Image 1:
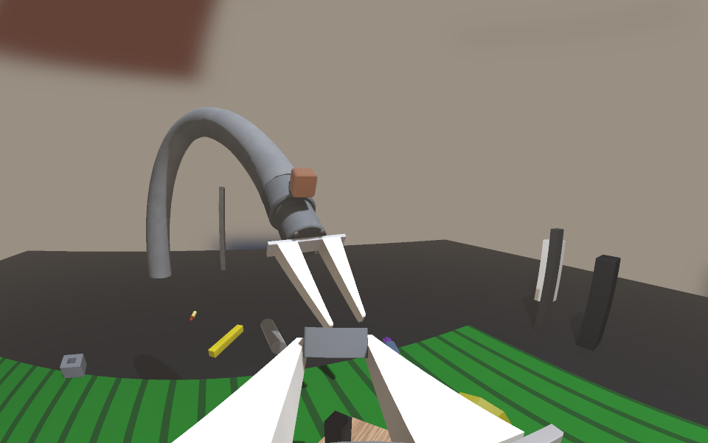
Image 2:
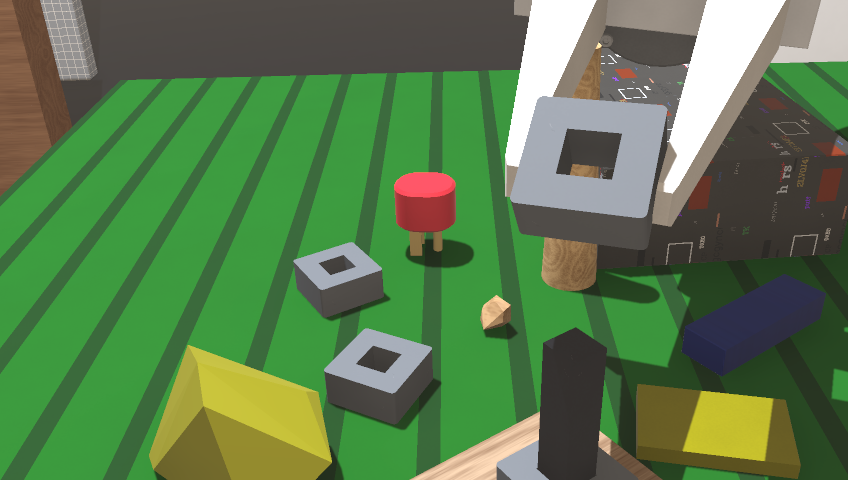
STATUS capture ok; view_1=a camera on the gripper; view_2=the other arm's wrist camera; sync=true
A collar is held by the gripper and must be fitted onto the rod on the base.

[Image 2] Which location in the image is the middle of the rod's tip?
(574, 345)

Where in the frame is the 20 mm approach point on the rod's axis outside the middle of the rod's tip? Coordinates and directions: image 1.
(338, 398)

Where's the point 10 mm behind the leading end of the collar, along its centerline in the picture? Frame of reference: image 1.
(334, 340)

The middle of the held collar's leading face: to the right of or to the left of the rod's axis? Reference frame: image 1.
Left

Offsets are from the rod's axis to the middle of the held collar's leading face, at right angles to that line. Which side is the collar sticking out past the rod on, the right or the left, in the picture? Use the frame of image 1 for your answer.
left

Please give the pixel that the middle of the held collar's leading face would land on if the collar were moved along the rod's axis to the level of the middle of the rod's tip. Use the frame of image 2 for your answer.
(581, 347)

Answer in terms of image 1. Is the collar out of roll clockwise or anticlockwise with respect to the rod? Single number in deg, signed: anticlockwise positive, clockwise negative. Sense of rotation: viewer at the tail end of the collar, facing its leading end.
35

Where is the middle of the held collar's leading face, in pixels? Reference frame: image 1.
(334, 357)

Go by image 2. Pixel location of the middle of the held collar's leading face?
(593, 188)

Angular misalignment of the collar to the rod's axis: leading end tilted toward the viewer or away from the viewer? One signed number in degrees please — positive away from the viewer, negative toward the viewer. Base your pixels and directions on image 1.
-32

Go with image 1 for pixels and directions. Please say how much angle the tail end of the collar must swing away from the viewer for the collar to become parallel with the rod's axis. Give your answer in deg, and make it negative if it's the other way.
-32

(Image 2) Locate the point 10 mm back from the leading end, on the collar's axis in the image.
(590, 167)

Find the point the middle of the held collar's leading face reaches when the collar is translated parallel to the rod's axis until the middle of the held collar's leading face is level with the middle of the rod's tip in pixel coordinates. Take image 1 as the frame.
(334, 419)

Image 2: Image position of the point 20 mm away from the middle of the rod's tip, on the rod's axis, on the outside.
(578, 288)

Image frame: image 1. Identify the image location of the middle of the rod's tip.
(338, 419)

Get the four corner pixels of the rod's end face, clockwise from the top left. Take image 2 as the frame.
(543, 342), (575, 327), (607, 347), (573, 364)

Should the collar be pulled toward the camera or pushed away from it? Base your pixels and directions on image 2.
pushed

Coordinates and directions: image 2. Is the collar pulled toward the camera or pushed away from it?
pulled
